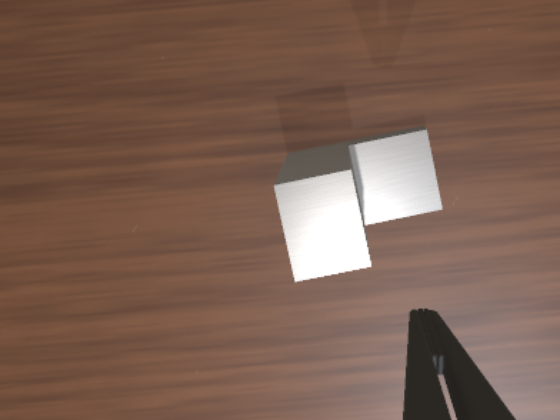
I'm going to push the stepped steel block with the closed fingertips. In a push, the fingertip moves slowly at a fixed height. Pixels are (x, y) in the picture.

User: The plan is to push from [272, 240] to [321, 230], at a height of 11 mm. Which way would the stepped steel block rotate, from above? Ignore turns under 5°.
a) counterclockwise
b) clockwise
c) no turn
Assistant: a
